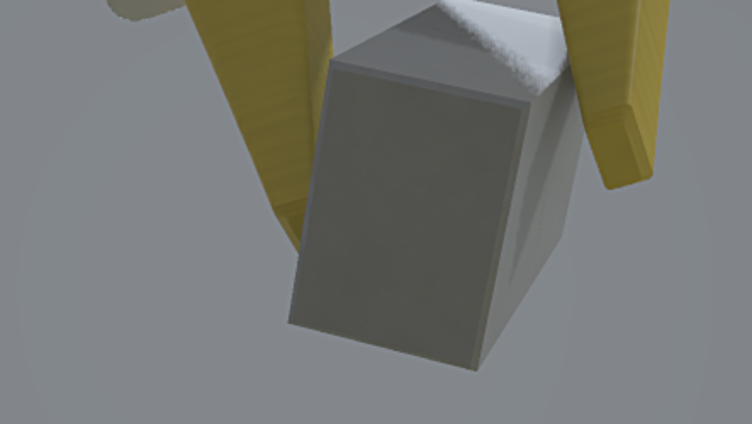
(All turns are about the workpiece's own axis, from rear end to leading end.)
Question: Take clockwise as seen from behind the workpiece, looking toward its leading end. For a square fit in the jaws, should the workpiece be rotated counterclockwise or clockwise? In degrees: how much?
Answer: 28 degrees clockwise
